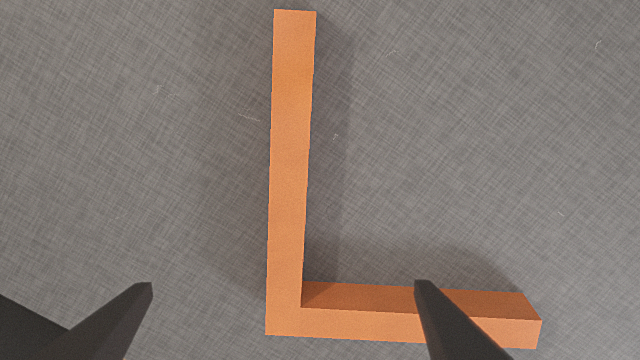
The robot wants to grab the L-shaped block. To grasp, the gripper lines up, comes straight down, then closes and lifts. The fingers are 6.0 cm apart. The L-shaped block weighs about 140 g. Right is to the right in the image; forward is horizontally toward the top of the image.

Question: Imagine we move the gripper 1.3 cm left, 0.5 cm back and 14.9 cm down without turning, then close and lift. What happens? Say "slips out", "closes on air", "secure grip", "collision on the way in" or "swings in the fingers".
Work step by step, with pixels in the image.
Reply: Open fingertips: (220, 143) and (337, 141)
Their height above the table: 1.0 cm
Way in: clear.
The fingers overlap it by 1.8 cm from their tips.
Width at the pads: 1.8 cm
Once gripped, the pads press on it head-on.
Weight: about 140 g
Center of mass: (347, 242), 6.2 cm horizontally from the middle of where it's gripped
The pads can hold that.
Answer: secure grip

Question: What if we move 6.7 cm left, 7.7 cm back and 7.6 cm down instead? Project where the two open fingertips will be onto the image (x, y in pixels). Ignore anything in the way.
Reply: (73, 352) and (214, 351)

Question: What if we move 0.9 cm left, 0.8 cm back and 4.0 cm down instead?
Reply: (167, 244) and (360, 242)

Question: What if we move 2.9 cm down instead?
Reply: (185, 235) and (396, 233)

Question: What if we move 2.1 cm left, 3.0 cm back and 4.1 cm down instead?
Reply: (139, 302) and (322, 300)
